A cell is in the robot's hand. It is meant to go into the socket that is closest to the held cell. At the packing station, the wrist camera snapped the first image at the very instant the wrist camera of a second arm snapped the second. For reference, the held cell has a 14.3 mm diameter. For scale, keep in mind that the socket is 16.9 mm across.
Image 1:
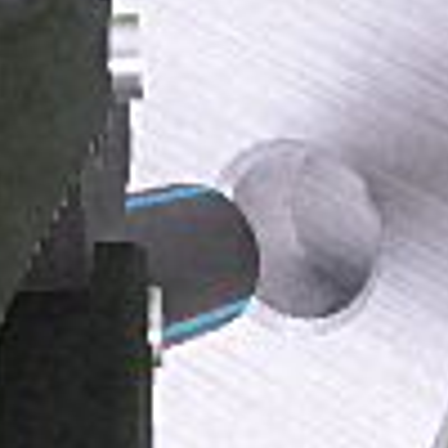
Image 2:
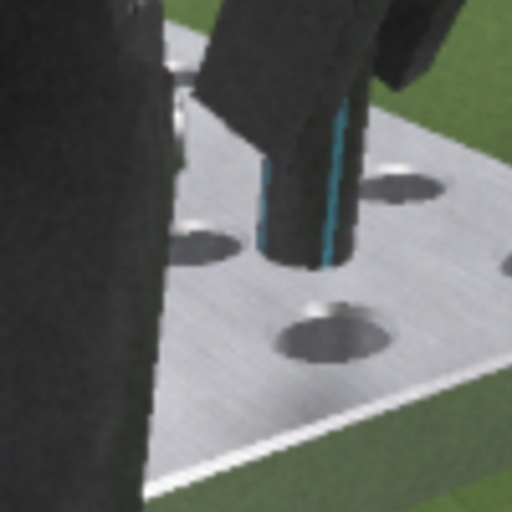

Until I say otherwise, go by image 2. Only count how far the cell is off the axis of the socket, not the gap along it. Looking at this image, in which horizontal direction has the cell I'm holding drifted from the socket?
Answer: To the left.

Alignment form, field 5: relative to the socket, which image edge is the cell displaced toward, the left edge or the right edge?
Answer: Left edge

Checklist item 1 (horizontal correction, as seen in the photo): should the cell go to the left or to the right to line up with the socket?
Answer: Right

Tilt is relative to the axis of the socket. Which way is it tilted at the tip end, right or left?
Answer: left

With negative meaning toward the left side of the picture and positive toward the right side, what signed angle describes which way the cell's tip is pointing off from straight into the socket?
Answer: -8°

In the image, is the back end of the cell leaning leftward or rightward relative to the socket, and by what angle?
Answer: Rightward, 8°

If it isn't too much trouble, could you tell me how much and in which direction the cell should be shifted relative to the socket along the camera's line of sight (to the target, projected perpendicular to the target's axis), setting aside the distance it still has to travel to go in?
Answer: 2.5 mm toward the camera

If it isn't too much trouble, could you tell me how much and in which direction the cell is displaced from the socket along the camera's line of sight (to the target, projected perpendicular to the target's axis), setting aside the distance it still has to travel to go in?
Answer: 2.5 mm away from the camera

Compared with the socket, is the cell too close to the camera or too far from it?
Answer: Too far
